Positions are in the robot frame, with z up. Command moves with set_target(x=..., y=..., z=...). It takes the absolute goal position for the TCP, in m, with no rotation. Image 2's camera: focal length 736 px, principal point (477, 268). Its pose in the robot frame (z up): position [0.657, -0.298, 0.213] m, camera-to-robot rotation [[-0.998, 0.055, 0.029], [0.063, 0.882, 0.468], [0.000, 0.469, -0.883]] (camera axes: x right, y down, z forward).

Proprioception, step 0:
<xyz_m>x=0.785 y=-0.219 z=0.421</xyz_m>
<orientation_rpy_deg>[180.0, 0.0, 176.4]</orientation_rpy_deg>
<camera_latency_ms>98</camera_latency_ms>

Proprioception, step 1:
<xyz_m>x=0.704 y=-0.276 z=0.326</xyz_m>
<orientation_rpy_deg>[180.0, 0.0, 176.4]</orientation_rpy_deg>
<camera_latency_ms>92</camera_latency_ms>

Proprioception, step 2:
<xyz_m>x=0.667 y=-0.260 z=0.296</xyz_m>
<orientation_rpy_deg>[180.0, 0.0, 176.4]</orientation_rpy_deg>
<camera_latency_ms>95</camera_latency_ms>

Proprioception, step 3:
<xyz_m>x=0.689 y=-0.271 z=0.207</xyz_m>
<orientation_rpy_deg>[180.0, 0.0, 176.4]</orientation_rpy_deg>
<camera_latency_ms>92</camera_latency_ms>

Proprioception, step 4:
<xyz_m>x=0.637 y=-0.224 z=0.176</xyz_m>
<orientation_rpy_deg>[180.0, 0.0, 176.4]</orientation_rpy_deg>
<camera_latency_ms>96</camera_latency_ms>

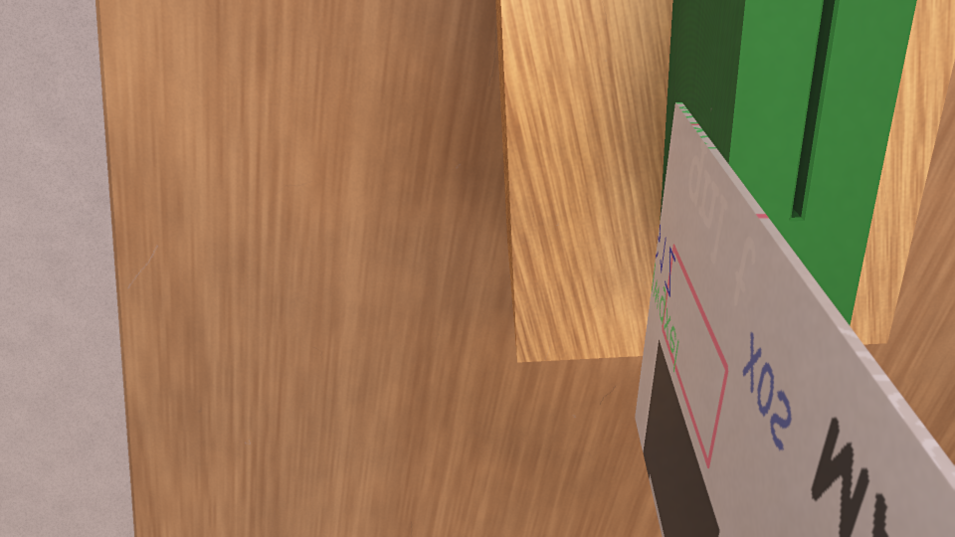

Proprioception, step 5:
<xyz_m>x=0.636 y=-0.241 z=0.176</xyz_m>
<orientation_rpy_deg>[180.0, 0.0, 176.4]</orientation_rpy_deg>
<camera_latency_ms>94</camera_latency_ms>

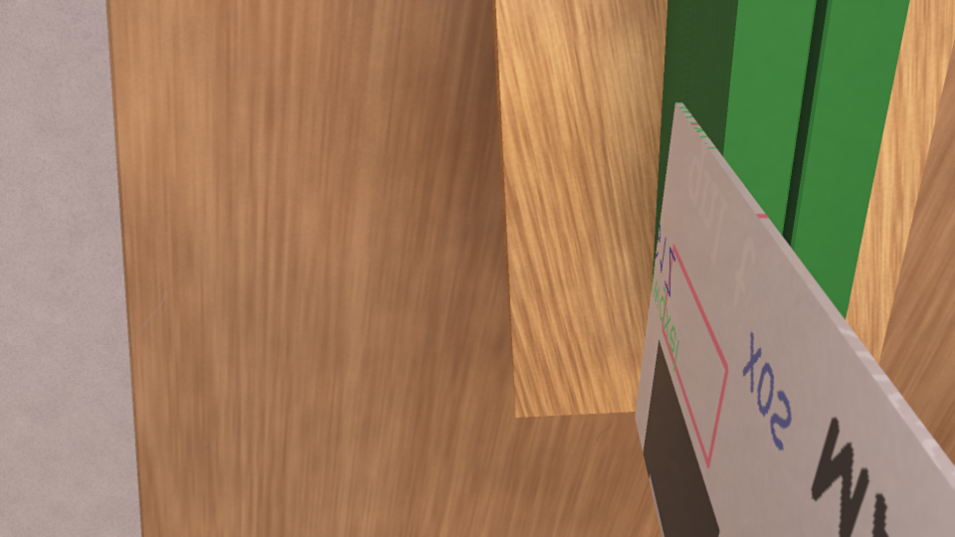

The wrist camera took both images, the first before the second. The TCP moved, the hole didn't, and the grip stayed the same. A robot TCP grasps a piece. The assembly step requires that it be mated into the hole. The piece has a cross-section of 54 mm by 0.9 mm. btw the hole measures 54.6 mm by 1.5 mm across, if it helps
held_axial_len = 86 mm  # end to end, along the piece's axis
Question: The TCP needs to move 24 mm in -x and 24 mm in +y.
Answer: set_target(x=0.612, y=-0.217, z=0.176)
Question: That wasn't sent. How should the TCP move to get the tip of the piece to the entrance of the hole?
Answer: set_target(x=0.613, y=-0.256, z=0.168)
